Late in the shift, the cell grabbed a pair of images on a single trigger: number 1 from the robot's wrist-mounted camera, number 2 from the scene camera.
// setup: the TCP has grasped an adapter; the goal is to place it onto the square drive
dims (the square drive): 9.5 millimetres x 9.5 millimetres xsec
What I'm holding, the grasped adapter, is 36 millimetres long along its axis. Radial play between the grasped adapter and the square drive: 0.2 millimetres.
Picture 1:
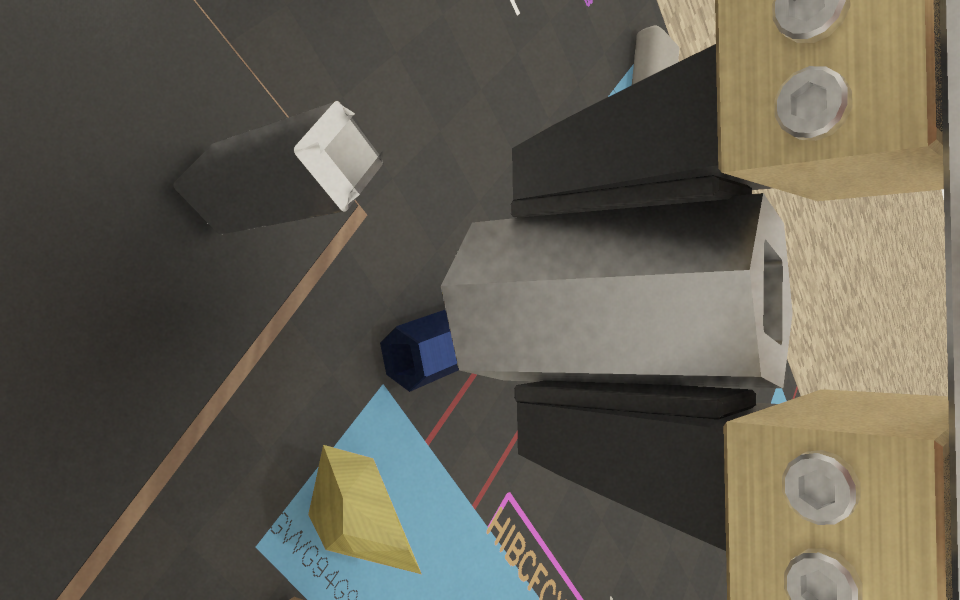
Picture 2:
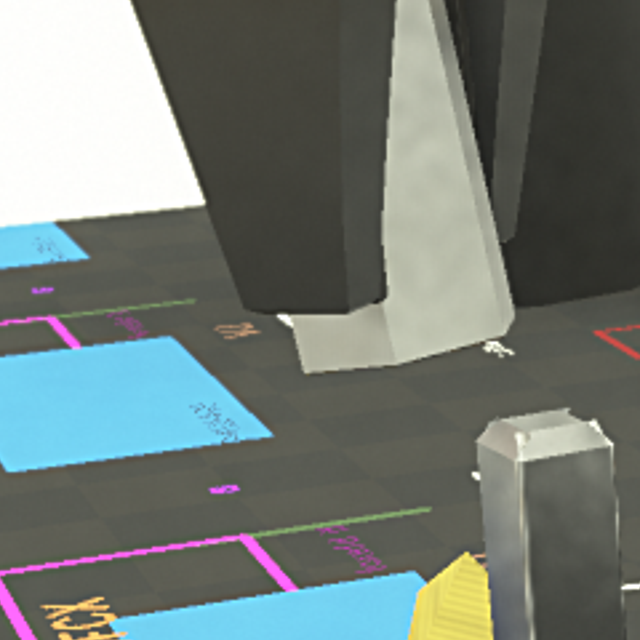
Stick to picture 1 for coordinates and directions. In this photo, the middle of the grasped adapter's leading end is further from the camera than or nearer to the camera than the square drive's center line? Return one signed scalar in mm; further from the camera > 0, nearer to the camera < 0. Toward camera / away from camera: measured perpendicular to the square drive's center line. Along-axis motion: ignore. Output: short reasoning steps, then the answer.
Picture 1: leading end at [486, 303], square drive at [351, 153]
Picture 2: leading end at [412, 347], square drive at [542, 420]
Let g be the gap along the axis, d the offset away from picture 1's camera, and s the offset downward in picture 1
s ≈ 20.5 mm
In picture 1 it looks 11.5 mm out along the axis: 0.65 g + 0.75 d - 0.13 s = 11.5
In picture 2 it looks 7.8 mm out along the axis: 0.97 g + 0.06 d + 0.24 s = 7.8
Solving: g = 1.9 mm, d = 17.2 mm
=> 17.2
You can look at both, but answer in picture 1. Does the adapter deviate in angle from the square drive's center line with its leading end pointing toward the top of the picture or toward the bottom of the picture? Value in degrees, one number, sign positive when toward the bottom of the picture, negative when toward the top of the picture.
-2
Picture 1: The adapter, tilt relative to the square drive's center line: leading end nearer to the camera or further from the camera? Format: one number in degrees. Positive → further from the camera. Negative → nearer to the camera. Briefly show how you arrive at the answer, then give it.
If it were straight, the adapter would be seen about 49° from end-on
It's seen about 58° from end-on
Its tail end leans 58 - 49 = 9° further from the camera, so its leading end points nearer to the camera
=> -9
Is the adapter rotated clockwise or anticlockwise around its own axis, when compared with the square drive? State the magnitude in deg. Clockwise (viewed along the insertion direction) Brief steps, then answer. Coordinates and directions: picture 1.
Across its leading end, its midline runs from [480, 375] to [492, 234]
Matched to the square drive, that would run from [460, 359] to [509, 253]
So it's rolled about 31° anticlockwise
=> Anticlockwise, 31 deg
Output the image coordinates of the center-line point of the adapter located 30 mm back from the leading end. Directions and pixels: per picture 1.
[713, 296]
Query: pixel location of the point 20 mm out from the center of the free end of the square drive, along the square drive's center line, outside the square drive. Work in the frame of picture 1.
[482, 118]
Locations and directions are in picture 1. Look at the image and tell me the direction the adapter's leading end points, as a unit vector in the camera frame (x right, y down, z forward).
[-0.85, 0.03, 0.52]
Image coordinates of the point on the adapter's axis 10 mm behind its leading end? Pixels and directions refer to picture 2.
[388, 244]
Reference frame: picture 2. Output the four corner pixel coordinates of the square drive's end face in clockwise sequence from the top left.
[484, 418], [563, 405], [601, 422], [520, 436]
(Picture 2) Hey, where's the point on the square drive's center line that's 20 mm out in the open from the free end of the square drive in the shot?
[525, 198]
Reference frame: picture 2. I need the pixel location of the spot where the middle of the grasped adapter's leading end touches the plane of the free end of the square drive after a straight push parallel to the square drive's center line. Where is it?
[414, 365]
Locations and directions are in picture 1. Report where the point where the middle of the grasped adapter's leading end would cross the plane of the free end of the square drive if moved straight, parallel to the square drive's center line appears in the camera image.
[476, 304]
